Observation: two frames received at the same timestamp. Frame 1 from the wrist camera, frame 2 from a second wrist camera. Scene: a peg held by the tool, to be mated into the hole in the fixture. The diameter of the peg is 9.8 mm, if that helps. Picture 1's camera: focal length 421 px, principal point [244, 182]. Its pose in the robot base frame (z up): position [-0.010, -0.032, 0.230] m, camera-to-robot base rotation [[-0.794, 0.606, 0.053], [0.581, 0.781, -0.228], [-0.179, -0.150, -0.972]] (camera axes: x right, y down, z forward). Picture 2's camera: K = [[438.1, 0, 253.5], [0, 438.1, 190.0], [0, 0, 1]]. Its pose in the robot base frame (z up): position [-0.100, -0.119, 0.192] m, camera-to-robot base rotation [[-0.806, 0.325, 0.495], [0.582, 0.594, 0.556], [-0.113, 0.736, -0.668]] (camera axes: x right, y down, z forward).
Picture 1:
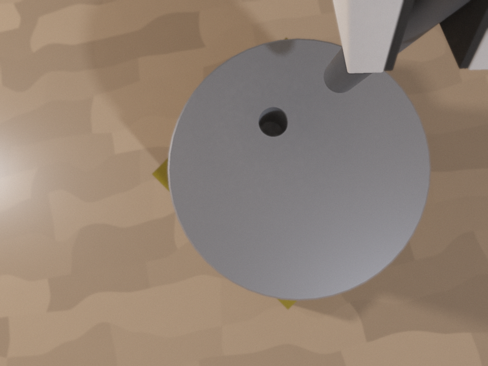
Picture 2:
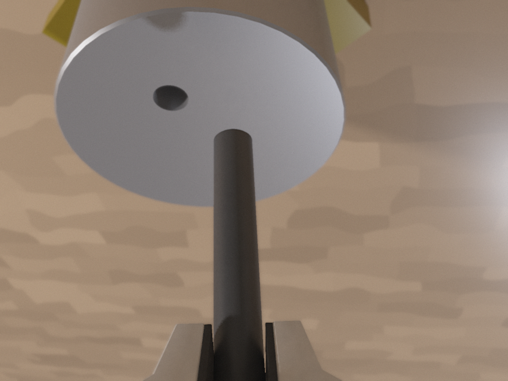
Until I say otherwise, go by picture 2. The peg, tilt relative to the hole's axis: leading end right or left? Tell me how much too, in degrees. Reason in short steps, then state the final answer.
Leading end at [232, 139]
50 mm back along its center line: [238, 346]
If it were straight, that would be at [234, 343]
The difference has a component of 4.9 px right
At about 5.21 px/mm, that's 4.9 / 5.21 = 0.9 mm
Its tail end leans asin(0.9 / 50) = 1° that way, so its leading end points left
So: left, 1 deg

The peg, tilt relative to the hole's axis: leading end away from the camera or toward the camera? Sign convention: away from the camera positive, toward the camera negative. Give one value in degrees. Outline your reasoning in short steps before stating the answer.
Leading end at [232, 139]
50 mm back along its center line: [238, 346]
If it were straight, that would be at [234, 343]
The difference has a component of 3.5 px away from the camera
At about 1.47 px/mm, that's 3.5 / 1.47 = 2.4 mm
Its tail end leans asin(2.4 / 50) = 3° that way, so its leading end points toward the camera
So: -3

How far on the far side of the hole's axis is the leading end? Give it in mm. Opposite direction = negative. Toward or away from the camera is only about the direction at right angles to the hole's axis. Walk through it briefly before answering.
Leading end at [232, 139], hole at [170, 98]
Gap along the axis ≈ 24.5 mm
Pushed straight in, it lands at [232, 72]
Its miss has a component of 30.3 px toward the camera
Scale that way ≈ 2.57 px/mm
Offset = 30.3 / 2.57 = 11.8 mm
So: -11.8

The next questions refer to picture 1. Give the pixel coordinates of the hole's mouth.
[273, 121]

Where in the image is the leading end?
[339, 76]

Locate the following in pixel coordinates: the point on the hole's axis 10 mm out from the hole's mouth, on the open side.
[274, 117]

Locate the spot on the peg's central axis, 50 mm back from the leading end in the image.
[399, 18]

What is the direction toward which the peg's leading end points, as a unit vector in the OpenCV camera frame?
[0.02, -0.05, 1.00]

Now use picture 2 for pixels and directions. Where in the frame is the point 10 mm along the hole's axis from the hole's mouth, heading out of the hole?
[168, 123]

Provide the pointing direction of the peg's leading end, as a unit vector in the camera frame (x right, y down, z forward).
[-0.05, -0.86, 0.51]

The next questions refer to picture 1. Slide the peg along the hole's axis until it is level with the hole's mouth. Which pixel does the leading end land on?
[326, 94]
